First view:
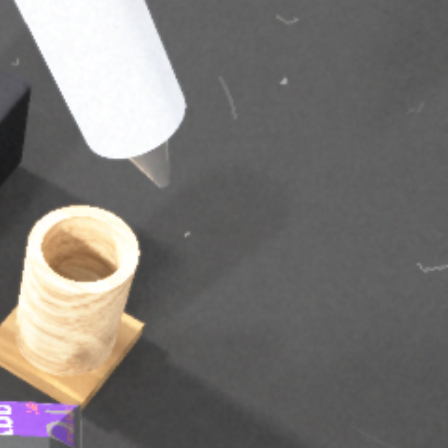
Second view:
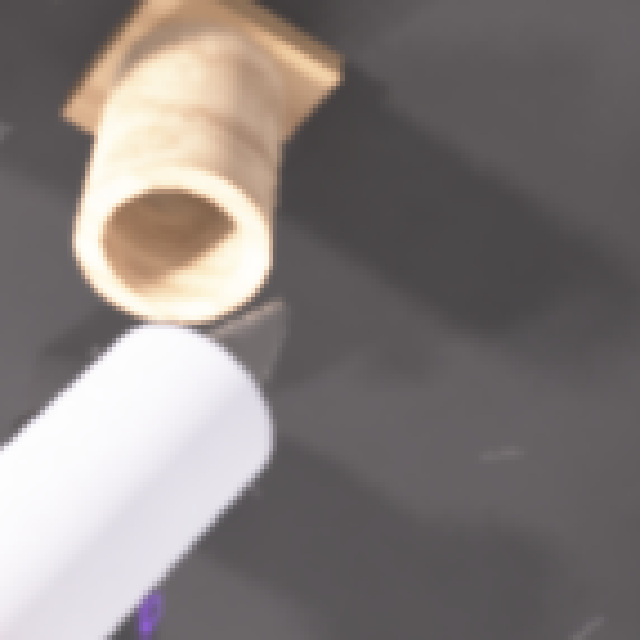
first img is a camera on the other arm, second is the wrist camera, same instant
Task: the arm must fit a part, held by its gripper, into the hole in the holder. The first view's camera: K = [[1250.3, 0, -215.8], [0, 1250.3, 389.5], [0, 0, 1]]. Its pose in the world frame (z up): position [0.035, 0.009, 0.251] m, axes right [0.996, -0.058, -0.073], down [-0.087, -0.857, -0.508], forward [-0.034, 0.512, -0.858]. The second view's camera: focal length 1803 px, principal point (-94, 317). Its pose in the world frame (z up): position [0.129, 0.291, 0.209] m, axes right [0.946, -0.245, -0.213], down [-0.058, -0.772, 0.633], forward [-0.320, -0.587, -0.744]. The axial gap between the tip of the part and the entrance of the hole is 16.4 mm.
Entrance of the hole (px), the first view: (82, 248)
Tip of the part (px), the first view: (163, 182)
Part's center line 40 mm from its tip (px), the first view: (98, 39)
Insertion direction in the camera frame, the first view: [0.07, 0.51, 0.86]
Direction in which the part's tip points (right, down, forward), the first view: [0.50, 0.52, 0.70]
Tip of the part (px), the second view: (282, 312)
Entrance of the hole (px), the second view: (171, 246)
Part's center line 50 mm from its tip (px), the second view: (11, 585)
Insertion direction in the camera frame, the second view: [0.21, -0.63, 0.74]
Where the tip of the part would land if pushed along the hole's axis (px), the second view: (290, 221)
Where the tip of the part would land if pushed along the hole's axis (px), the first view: (148, 233)

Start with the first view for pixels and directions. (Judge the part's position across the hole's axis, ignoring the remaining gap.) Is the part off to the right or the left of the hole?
It's off to the right.

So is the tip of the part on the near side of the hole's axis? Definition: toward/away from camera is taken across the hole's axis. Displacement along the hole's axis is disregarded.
No

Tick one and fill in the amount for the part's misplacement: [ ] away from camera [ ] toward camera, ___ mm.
Away from camera, 7 mm

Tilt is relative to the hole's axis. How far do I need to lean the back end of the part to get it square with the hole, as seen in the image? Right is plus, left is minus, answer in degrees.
26°

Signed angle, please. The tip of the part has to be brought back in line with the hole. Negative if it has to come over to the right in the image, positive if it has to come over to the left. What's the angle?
26°
